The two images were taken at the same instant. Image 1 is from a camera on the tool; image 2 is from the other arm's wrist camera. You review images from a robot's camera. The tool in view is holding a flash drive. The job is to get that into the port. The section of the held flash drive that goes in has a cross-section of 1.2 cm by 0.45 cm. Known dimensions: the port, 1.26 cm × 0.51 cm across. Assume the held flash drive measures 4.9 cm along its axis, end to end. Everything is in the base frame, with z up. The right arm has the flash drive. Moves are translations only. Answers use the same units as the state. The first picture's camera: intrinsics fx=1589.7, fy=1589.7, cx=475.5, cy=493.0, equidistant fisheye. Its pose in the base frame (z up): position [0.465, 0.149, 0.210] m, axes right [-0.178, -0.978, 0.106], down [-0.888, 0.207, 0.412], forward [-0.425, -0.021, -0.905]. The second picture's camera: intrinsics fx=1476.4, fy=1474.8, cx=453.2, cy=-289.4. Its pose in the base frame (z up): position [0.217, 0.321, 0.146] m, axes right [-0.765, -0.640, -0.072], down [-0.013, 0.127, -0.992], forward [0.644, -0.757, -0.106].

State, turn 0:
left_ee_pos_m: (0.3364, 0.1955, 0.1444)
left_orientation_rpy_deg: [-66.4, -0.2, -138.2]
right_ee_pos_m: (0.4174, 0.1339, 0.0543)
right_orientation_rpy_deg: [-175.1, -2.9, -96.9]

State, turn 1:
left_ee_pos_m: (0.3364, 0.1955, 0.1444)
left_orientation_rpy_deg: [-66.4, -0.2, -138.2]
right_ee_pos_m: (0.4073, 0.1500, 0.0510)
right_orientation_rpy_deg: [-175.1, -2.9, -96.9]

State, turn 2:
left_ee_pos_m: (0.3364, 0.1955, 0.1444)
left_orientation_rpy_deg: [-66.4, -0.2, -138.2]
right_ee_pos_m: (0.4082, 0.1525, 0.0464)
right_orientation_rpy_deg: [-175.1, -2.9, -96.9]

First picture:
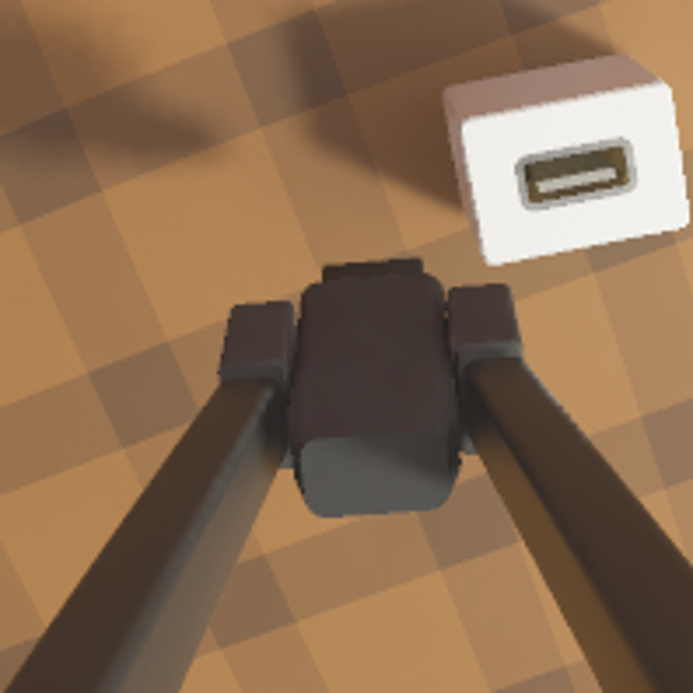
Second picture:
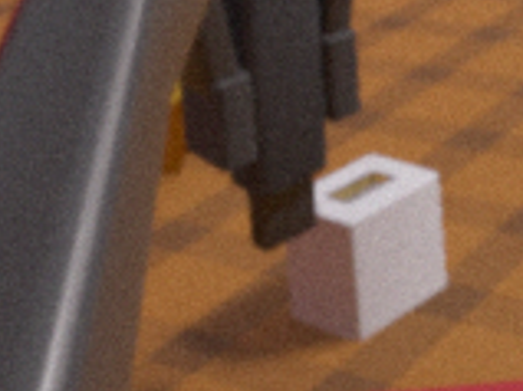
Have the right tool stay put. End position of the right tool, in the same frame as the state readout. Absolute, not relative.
(0.4082, 0.1525, 0.0464)

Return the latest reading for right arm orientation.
[-175.1, -2.9, -96.9]
